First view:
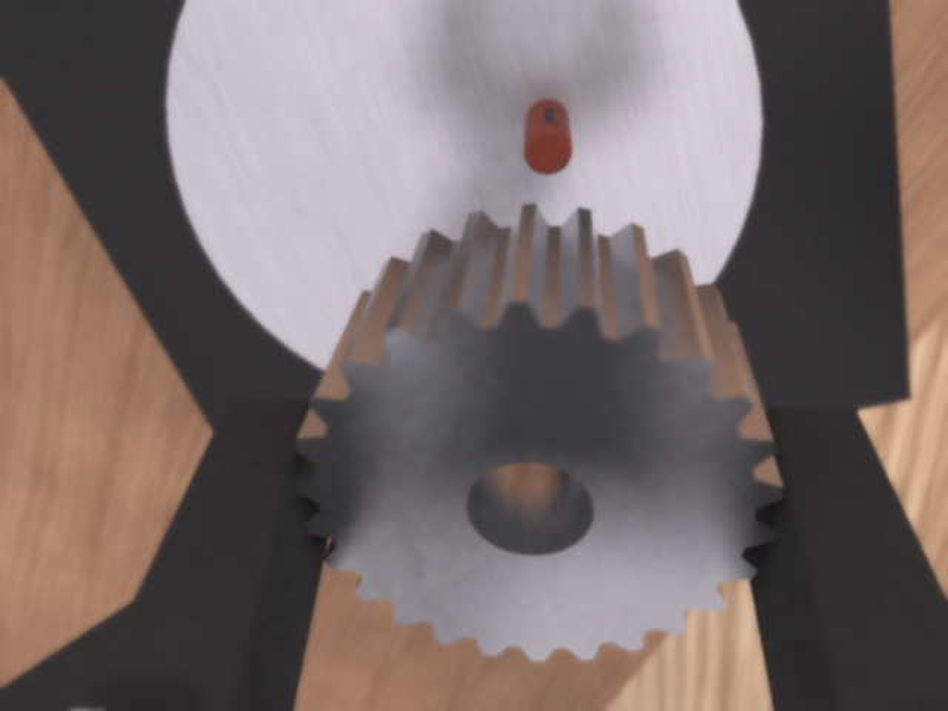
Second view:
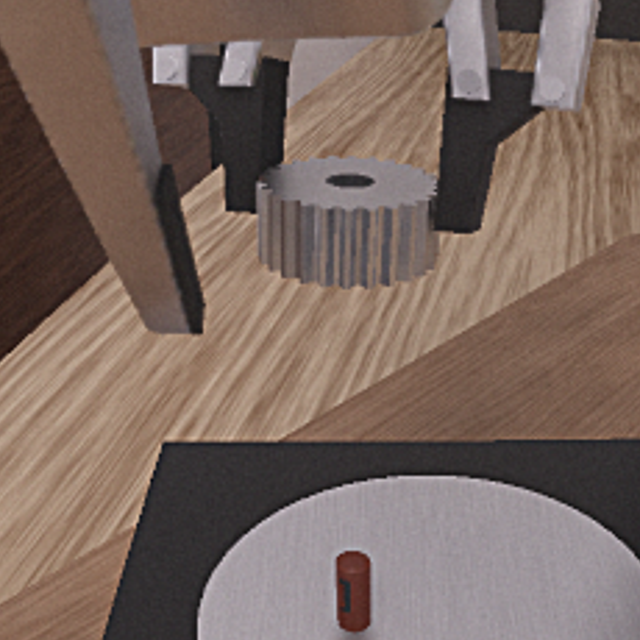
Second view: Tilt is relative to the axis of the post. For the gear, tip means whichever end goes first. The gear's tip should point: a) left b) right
b
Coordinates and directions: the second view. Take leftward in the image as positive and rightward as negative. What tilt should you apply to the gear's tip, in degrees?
-2.6°
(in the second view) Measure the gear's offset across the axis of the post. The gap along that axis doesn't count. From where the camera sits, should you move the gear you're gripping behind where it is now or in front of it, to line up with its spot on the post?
Behind
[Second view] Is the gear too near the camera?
Yes
